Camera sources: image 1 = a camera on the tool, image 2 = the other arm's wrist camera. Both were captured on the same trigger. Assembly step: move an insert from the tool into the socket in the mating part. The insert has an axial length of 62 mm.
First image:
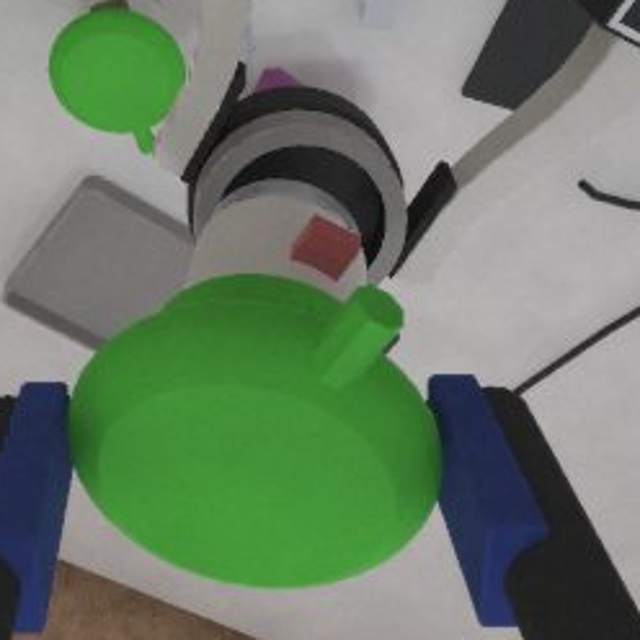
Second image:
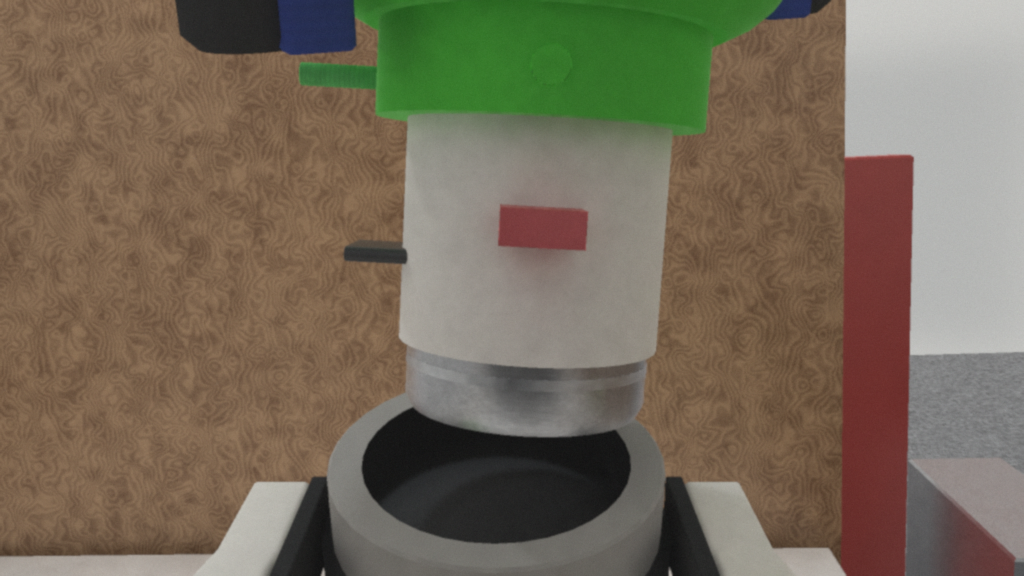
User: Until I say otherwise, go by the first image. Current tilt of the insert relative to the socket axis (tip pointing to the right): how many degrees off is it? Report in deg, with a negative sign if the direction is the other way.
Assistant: 13
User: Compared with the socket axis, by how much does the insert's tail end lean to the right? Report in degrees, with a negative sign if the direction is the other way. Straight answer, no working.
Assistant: -13
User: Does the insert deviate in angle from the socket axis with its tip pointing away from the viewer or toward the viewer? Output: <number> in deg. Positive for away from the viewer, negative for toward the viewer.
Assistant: -10
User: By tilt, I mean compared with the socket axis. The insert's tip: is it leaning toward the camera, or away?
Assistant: toward
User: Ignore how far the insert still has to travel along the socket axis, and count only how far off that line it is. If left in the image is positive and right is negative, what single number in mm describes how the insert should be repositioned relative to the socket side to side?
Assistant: -4 mm
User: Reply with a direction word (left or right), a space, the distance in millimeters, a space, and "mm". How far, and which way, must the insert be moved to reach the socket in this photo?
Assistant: right 4 mm
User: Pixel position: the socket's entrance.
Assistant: (300, 225)
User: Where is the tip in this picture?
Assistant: (283, 240)
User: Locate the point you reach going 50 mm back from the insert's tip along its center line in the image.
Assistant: (253, 430)
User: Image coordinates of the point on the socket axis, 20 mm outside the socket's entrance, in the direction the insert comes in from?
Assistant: (311, 268)
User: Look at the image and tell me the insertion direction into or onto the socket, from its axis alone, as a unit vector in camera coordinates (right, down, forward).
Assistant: [0.01, -0.34, 0.94]
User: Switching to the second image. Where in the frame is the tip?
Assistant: (523, 403)
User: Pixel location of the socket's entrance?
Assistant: (496, 456)
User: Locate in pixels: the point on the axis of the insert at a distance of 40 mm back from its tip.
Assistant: (541, 92)
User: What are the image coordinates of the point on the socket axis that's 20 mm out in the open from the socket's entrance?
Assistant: (495, 318)
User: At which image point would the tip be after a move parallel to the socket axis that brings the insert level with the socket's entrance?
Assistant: (523, 447)
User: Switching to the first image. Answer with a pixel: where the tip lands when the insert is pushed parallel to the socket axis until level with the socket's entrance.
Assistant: (280, 226)
